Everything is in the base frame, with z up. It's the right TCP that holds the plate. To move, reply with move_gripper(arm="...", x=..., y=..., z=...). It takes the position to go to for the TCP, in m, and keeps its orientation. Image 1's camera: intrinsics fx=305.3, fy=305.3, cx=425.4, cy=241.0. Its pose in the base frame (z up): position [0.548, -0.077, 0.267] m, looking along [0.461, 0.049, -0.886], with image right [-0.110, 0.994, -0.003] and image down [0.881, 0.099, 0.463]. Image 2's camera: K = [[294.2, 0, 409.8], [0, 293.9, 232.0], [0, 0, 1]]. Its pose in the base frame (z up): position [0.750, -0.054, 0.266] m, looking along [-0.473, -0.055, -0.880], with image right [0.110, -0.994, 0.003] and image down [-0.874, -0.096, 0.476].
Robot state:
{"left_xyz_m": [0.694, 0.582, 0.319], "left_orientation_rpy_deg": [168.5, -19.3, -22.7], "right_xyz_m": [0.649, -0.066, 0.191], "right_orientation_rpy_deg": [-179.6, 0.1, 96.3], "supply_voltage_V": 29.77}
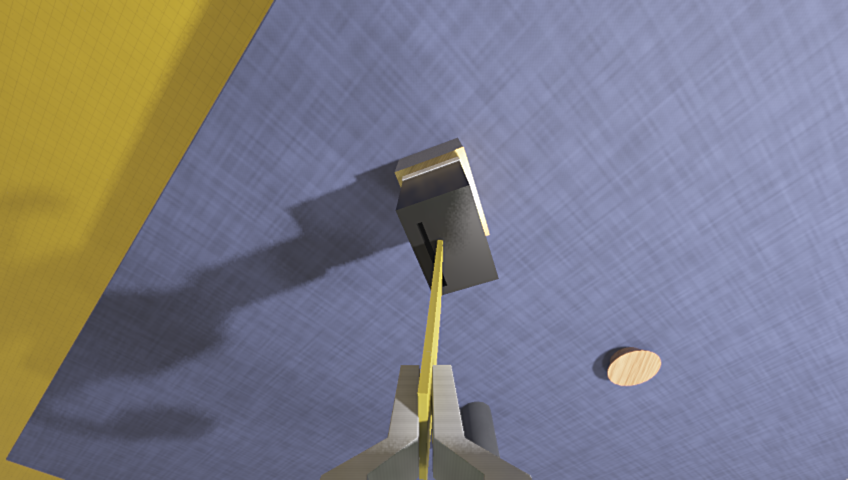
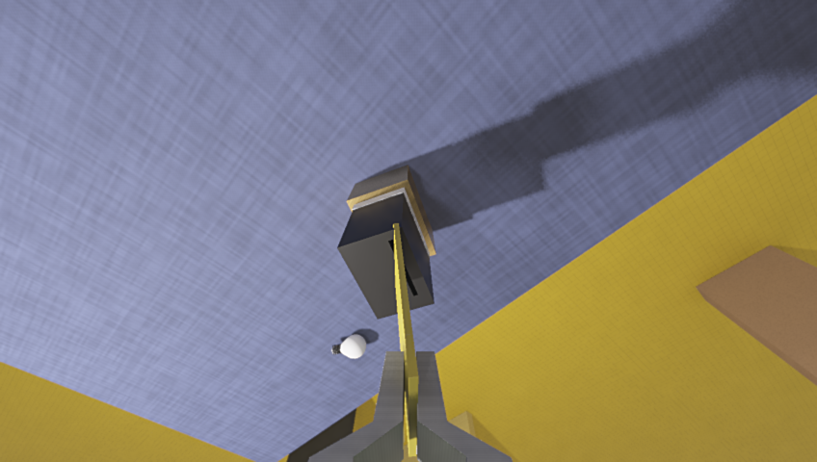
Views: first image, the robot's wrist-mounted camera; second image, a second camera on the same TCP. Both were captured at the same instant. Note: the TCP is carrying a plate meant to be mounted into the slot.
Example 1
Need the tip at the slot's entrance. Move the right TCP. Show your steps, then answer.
Now at [0.649, -0.066, 0.191]
Move by [-0.011, -0.005, -0.002]
x: 0.649 - 0.011 = 0.638
y: -0.066 - 0.005 = -0.071
z: 0.191 - 0.002 = 0.189
Answer: move_gripper(arm="right", x=0.638, y=-0.071, z=0.189)

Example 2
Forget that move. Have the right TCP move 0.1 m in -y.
move_gripper(arm="right", x=0.649, y=-0.166, z=0.191)
